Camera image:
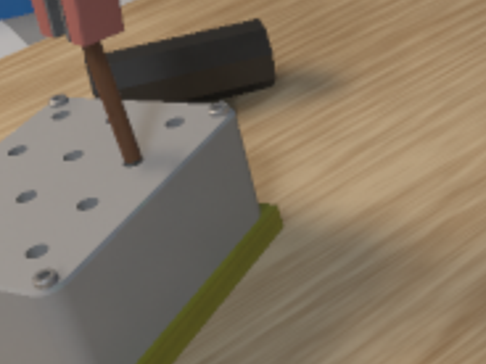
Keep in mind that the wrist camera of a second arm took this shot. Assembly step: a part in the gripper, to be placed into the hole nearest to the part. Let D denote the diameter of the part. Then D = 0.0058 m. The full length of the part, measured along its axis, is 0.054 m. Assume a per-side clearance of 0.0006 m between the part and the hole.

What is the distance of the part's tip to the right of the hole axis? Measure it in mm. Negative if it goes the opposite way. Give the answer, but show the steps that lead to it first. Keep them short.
Tip at (133, 159), hole at (133, 161)
Gap along the axis ≈ 1.4 mm
Pushed straight in, it lands at (134, 163)
Its miss has a component of 0.4 px to the right
Scale that way ≈ 3.3 px/mm
Offset = 0.4 / 3.3 = 0.1 mm
Answer: 0.1
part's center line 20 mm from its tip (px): (111, 98)
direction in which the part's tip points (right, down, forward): [0.25, 0.80, 0.55]
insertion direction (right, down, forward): [0.21, 0.78, 0.59]
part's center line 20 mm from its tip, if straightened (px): (113, 99)
